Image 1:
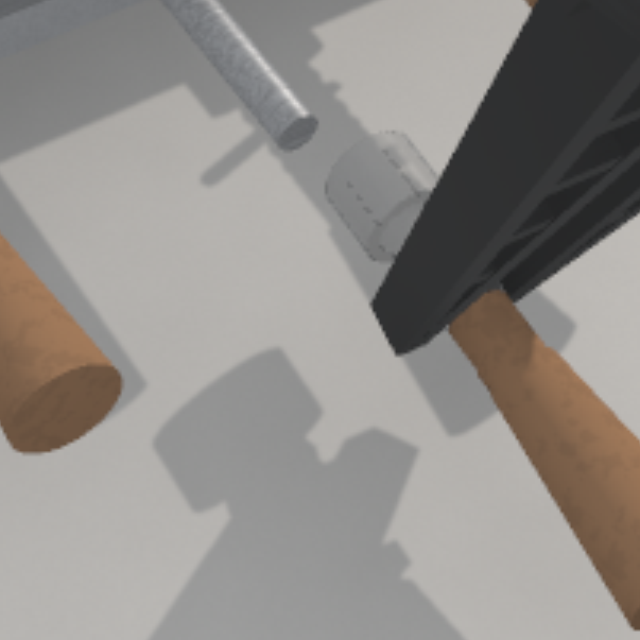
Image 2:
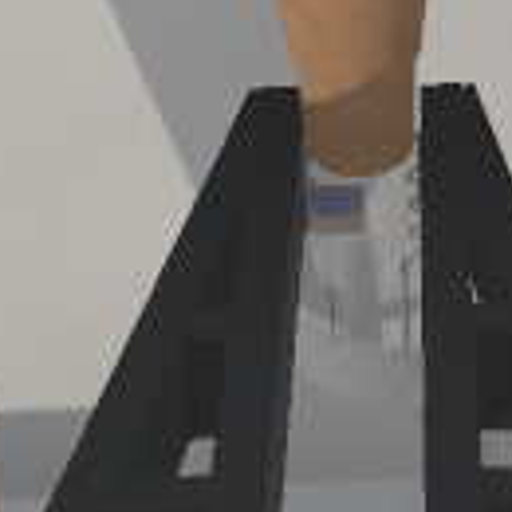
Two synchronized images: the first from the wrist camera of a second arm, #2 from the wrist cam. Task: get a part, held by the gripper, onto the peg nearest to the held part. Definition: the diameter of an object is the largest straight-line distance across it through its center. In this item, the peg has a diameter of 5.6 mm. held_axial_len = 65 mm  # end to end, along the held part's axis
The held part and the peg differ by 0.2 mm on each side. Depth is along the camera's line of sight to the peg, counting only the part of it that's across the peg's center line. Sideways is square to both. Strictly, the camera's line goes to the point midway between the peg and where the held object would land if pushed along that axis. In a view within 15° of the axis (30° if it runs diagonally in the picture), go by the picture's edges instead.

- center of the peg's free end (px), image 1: (298, 133)
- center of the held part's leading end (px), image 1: (366, 167)
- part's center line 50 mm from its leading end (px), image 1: (605, 483)
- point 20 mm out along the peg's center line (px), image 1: (392, 249)
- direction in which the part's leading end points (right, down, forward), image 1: [-0.49, -0.76, 0.43]
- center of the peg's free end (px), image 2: (454, 413)
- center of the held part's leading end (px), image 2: (370, 335)
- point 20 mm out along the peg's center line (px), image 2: (441, 262)
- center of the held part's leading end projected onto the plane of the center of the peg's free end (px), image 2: (376, 378)
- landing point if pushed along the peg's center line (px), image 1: (338, 134)
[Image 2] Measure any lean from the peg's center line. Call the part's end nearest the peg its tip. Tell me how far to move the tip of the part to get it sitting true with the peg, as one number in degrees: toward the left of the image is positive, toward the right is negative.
-3°
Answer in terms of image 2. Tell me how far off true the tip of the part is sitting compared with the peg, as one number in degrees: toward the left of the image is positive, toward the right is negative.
3°
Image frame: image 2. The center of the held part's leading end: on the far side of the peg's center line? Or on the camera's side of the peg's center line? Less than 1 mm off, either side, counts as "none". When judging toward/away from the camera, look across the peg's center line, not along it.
far side
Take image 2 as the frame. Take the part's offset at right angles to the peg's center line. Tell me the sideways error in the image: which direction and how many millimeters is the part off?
Left, 5.9 mm
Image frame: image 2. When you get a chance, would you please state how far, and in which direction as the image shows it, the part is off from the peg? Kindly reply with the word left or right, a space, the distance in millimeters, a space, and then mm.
left 5.9 mm
